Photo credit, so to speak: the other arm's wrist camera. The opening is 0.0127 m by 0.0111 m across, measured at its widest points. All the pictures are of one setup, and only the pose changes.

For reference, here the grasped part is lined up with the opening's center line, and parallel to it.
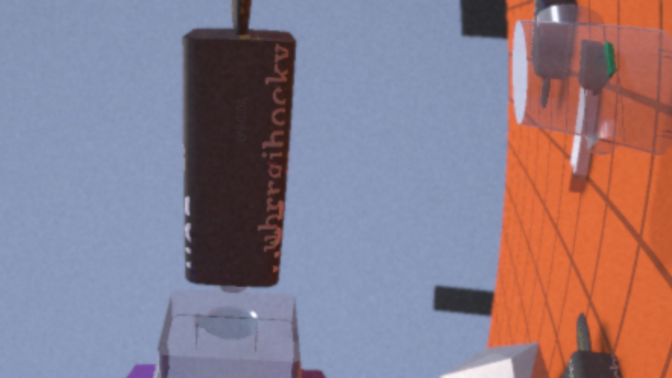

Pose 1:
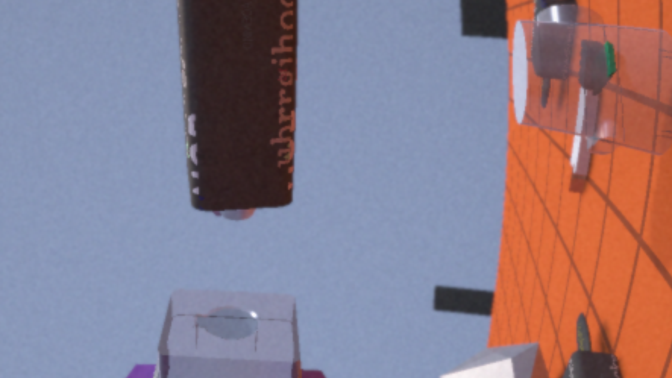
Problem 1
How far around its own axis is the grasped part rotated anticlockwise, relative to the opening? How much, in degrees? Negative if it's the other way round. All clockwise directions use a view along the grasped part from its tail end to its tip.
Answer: 9

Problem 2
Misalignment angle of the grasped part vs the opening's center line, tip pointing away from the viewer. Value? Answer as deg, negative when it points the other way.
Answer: 4

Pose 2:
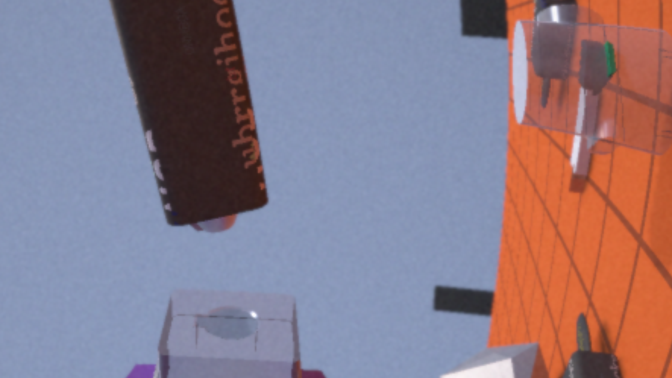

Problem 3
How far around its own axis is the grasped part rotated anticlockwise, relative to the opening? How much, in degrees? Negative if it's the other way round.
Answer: 11

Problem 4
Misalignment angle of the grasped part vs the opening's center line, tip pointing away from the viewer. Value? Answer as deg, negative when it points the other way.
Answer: 1

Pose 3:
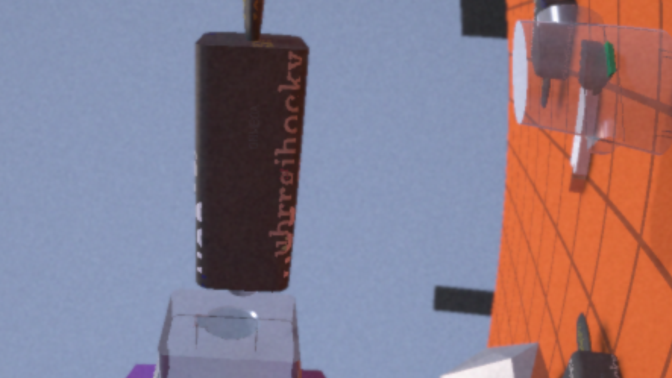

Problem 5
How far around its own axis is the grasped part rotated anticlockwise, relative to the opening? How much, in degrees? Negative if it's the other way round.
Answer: 0

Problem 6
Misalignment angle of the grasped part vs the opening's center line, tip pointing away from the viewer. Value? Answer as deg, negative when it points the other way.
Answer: 1

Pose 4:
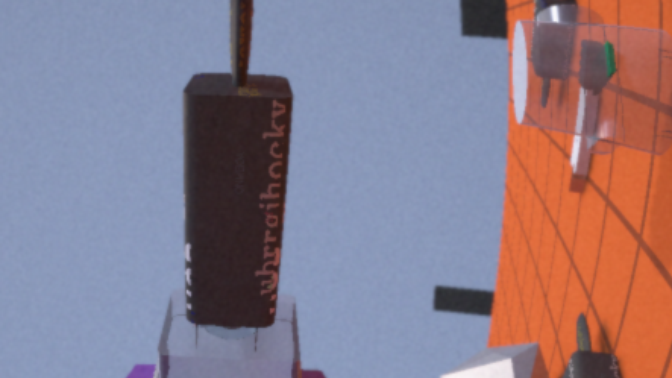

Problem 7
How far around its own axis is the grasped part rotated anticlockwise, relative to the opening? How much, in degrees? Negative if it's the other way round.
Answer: 0

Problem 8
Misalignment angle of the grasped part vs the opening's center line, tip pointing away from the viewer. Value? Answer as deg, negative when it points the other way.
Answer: 0

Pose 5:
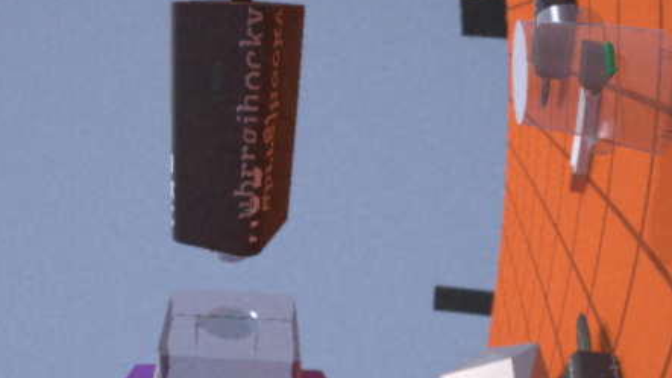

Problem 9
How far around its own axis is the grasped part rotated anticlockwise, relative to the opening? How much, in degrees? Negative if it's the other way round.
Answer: -20

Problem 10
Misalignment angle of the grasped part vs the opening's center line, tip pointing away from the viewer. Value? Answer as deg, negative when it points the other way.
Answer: 0

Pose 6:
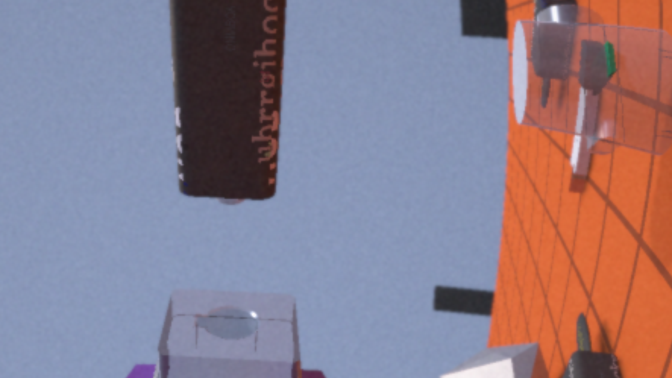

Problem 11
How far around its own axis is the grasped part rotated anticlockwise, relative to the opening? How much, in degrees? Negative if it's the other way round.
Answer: -2

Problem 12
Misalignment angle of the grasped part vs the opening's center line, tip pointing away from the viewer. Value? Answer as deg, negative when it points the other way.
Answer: 10

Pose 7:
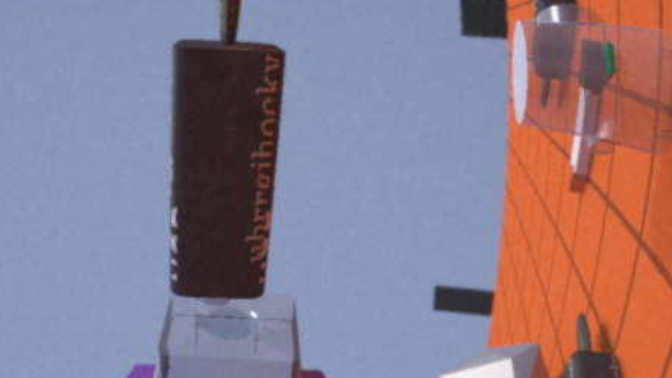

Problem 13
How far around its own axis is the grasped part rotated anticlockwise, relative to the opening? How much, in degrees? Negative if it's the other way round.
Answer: 4

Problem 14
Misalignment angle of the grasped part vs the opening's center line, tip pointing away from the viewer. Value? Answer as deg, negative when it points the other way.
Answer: -2
